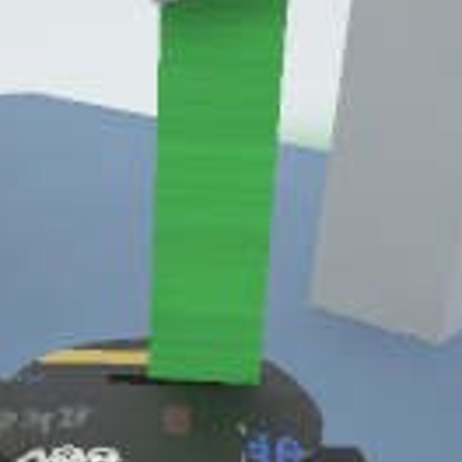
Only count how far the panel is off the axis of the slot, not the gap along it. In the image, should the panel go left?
Yes

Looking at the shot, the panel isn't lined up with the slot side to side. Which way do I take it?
Left

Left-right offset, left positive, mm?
-6 mm

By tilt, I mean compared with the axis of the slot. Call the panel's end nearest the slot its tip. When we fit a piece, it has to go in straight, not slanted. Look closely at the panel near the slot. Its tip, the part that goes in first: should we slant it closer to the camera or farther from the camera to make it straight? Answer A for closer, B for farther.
A
